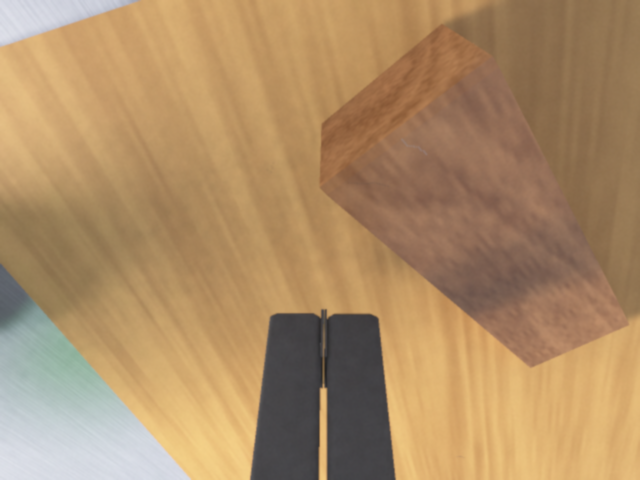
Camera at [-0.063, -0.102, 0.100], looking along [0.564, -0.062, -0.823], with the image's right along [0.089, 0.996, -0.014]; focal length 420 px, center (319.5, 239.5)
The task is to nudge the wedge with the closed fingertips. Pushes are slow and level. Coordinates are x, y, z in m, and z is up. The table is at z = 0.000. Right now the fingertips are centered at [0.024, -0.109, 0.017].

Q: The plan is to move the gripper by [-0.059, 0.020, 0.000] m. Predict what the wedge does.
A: It slides, and turns clockwise by about 30° (seen from above).

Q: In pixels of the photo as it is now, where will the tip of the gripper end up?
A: [398, 112]

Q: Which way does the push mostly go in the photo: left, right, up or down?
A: up
